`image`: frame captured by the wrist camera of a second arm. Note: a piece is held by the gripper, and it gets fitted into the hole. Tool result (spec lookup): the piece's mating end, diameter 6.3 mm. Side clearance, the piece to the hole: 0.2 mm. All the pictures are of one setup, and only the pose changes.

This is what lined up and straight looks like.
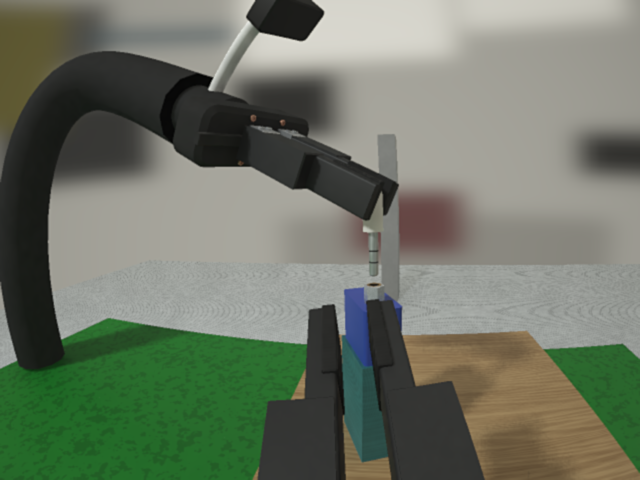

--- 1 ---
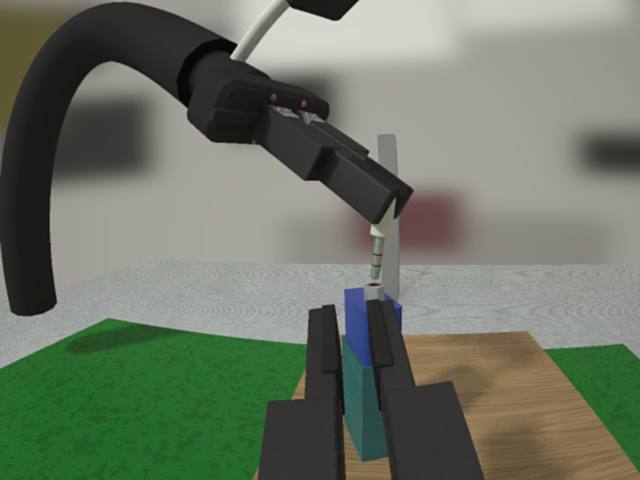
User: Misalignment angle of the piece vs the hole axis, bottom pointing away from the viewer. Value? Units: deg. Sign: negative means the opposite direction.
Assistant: 5

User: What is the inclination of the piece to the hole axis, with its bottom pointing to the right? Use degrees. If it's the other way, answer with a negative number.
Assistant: -8

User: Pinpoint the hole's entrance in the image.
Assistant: (374, 284)

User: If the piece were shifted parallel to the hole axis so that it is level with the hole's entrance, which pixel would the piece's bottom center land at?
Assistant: (374, 285)

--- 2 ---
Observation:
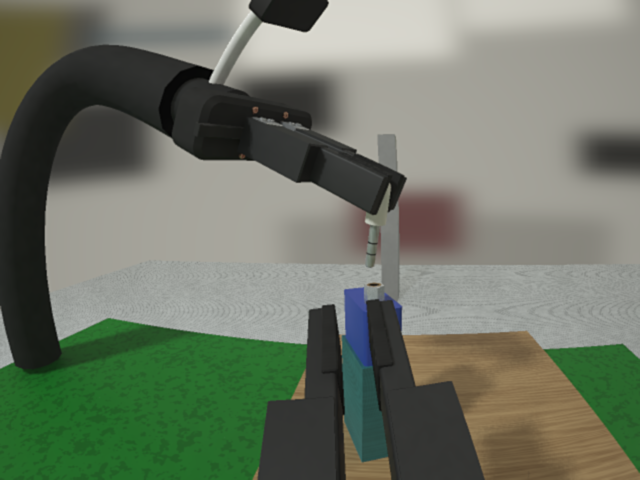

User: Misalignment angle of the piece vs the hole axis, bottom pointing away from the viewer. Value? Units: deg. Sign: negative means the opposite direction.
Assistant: 9

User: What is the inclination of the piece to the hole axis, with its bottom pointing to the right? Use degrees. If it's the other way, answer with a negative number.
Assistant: -9

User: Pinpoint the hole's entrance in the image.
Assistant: (374, 284)

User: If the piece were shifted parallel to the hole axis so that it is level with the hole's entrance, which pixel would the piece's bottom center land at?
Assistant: (369, 285)

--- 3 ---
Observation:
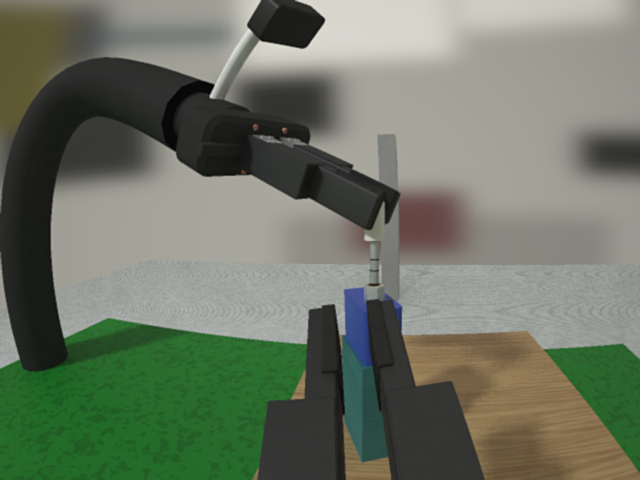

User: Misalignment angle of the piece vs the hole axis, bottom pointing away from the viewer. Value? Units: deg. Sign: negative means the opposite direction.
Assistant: -1

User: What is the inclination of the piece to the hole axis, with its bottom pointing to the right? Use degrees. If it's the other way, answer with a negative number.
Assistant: -1

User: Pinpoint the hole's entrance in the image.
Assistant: (374, 284)

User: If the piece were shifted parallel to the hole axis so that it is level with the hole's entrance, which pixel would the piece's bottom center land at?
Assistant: (374, 283)

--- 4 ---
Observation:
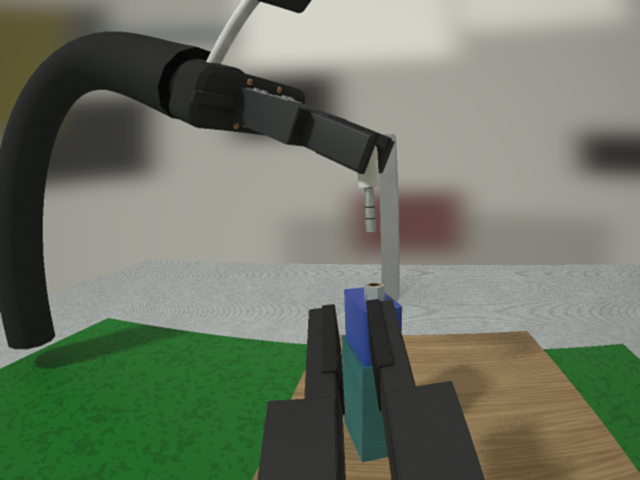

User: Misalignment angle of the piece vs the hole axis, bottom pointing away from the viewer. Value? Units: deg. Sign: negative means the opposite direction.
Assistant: 3

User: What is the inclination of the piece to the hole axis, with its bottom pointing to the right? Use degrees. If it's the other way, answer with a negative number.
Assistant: 1

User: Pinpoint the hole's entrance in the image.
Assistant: (374, 284)

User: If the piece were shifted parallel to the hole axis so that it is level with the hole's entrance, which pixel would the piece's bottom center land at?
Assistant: (371, 285)

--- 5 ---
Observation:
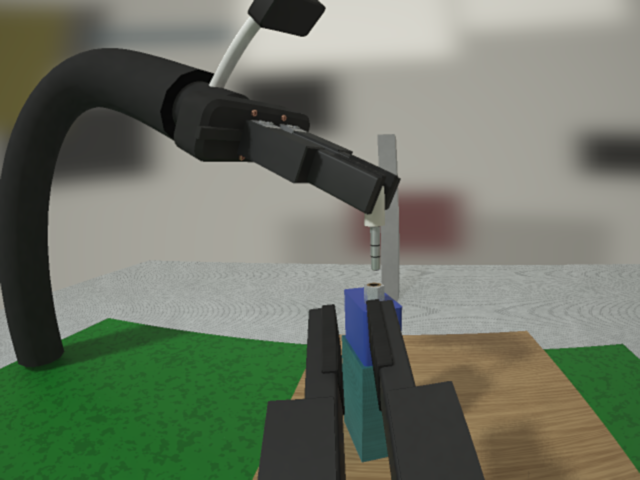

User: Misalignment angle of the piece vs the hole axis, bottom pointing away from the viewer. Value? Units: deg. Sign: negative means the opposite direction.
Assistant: 0

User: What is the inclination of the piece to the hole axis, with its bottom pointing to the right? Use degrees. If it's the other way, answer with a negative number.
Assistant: 0

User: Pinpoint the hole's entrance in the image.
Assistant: (374, 284)

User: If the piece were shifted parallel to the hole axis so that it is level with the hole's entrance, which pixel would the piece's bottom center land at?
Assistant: (375, 284)

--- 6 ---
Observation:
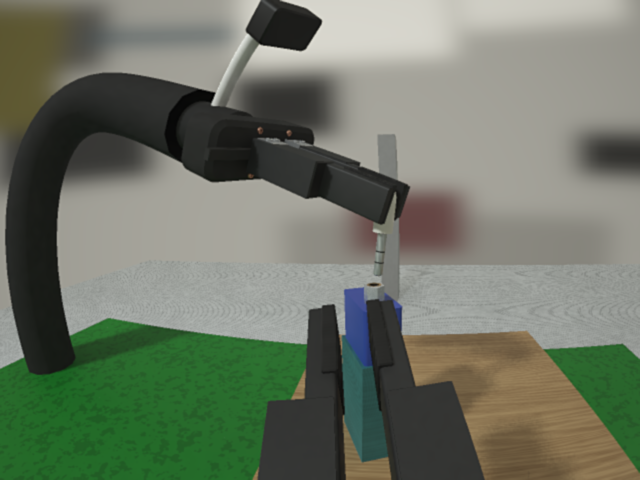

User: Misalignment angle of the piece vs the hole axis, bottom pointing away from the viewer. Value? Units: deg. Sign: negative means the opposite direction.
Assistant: 1

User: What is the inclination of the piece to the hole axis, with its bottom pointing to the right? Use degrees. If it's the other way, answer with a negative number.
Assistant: -7

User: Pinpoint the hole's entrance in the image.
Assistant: (374, 284)

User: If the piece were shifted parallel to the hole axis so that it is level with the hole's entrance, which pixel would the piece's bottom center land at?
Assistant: (377, 282)

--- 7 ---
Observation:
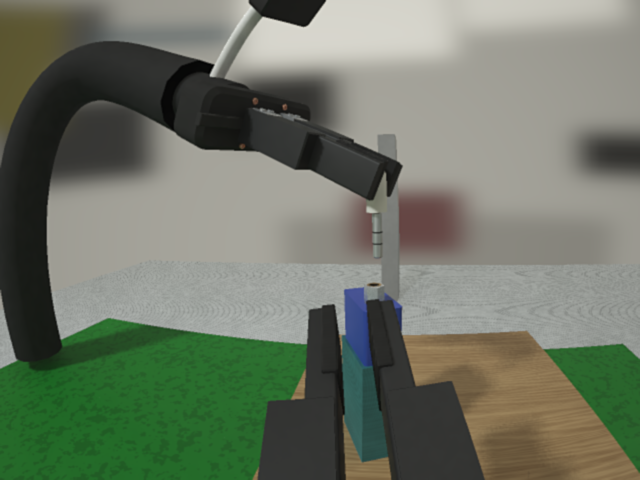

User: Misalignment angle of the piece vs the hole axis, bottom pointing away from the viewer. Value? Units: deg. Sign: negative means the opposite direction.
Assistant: 0

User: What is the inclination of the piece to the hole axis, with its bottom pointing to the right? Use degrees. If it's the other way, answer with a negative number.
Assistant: 0

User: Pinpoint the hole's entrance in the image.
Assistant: (374, 284)

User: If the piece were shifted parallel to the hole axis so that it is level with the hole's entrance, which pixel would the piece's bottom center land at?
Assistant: (378, 285)
